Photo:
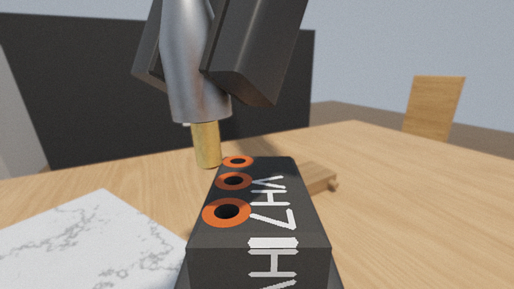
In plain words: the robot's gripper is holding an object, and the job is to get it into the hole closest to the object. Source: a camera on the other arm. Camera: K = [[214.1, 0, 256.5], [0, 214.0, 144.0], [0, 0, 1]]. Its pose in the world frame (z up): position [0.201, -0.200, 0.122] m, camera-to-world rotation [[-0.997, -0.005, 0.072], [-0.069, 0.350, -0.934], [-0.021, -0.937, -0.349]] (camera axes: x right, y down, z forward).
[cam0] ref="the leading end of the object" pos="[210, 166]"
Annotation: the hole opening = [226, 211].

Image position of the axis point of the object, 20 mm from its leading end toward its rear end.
[196, 69]

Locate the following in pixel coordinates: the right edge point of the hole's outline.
[239, 209]

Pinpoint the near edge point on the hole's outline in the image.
[227, 219]

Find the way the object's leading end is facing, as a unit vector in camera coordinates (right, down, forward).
[0.07, 0.95, 0.31]

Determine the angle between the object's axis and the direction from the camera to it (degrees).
67

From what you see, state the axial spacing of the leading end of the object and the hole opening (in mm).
11

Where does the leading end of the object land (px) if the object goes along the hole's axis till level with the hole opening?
[214, 209]

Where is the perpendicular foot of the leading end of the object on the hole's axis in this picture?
[224, 167]

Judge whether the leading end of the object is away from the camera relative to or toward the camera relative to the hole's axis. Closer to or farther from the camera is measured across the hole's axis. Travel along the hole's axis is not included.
Away

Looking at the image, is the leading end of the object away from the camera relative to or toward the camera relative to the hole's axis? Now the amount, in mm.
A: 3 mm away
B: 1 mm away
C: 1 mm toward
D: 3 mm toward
B

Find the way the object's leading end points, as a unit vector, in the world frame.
[-0.05, 0.03, -1.00]

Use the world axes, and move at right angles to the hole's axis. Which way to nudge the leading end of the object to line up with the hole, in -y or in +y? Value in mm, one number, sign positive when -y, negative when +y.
-1

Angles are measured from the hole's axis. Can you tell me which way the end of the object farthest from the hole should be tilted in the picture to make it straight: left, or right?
Right

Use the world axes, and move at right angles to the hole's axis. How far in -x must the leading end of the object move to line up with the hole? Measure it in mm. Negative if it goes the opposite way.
+3

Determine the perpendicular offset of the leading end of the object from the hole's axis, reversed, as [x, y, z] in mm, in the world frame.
[-3.1, 0.6, 0.0]
